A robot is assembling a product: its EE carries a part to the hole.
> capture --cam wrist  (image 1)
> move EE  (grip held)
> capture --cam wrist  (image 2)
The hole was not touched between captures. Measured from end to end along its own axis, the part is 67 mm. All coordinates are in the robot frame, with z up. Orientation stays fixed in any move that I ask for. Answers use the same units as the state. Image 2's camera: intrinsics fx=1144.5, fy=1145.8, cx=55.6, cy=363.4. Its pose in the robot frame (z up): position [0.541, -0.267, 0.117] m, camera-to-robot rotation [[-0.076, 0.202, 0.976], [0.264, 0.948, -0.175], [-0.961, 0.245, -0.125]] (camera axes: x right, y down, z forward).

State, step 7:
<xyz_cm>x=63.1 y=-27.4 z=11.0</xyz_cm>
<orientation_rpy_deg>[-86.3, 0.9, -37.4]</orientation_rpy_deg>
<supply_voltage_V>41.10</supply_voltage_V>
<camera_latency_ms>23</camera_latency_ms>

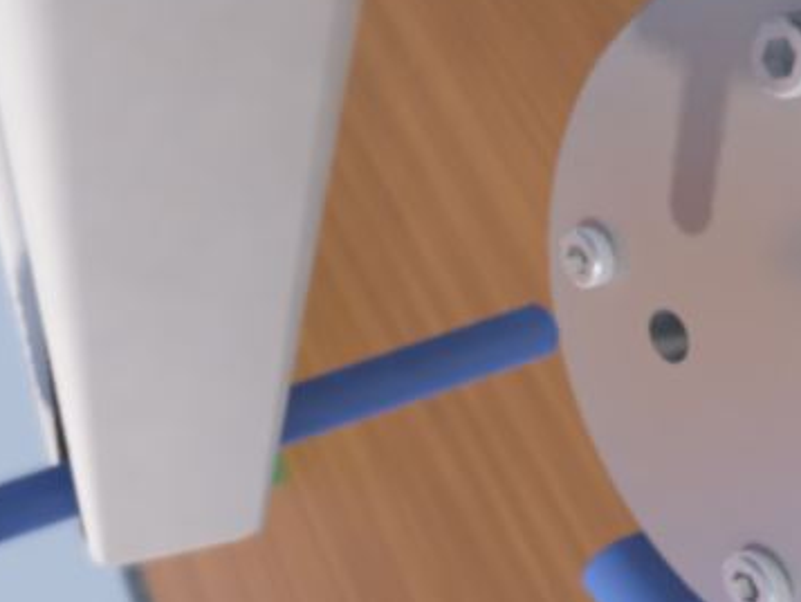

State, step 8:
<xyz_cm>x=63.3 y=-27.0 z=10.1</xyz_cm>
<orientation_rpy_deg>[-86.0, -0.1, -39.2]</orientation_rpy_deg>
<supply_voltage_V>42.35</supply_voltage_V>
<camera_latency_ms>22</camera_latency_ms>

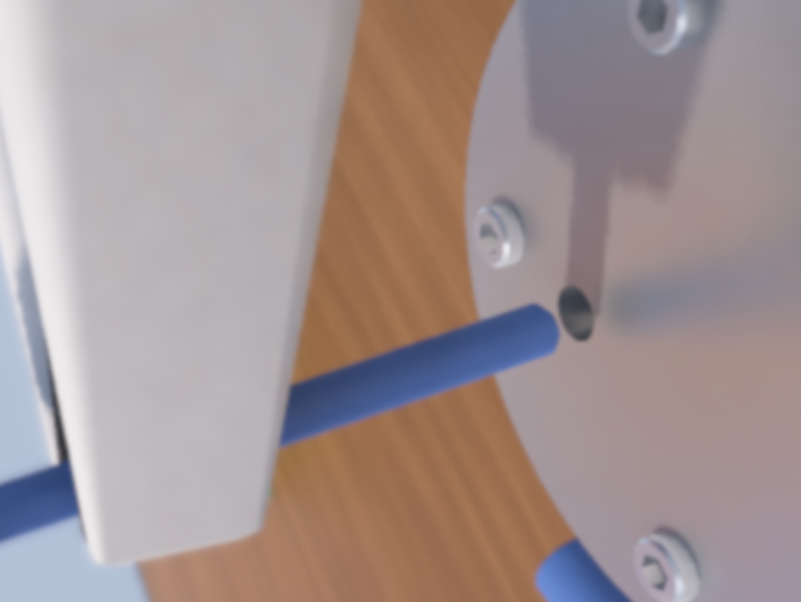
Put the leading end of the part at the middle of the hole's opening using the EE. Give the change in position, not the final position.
x=0.1 y=0.0 z=-0.3
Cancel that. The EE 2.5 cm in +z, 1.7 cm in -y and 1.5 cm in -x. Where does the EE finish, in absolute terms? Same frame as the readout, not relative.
x=61.8 y=-28.7 z=12.6
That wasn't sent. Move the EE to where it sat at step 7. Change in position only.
x=-0.2 y=-0.4 z=0.9
